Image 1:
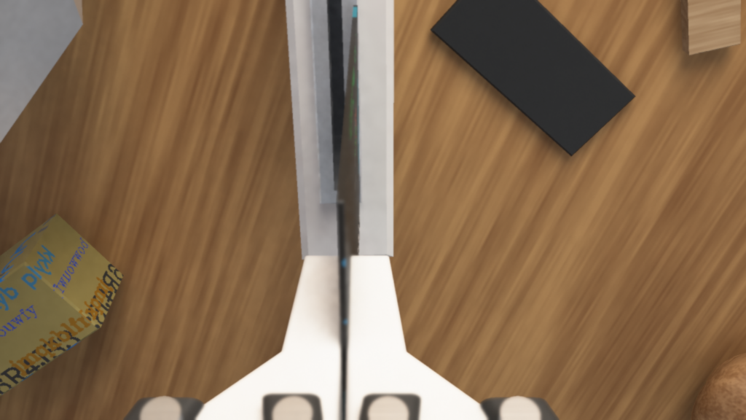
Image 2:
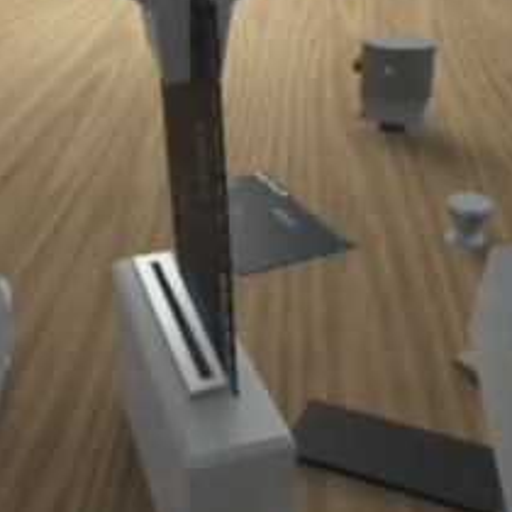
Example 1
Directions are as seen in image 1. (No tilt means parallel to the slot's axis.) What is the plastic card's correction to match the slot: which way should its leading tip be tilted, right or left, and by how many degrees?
Left, 2.7 degrees

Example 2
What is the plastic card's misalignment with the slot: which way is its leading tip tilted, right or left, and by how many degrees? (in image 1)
Right, 2.7 degrees

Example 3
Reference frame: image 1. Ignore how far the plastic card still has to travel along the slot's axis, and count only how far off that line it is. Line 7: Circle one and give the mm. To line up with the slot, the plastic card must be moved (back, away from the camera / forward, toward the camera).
Forward, toward the camera, 10.5 mm

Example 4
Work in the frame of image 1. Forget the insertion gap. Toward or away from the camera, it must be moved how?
Toward the camera

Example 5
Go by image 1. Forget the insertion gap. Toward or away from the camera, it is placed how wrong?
Too far away from the camera

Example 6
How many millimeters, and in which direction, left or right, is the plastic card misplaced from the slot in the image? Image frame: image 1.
4.0 mm, right

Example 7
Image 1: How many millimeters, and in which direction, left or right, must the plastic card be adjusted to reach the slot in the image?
4.0 mm, left

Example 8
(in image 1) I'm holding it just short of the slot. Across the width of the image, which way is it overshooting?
To the right.
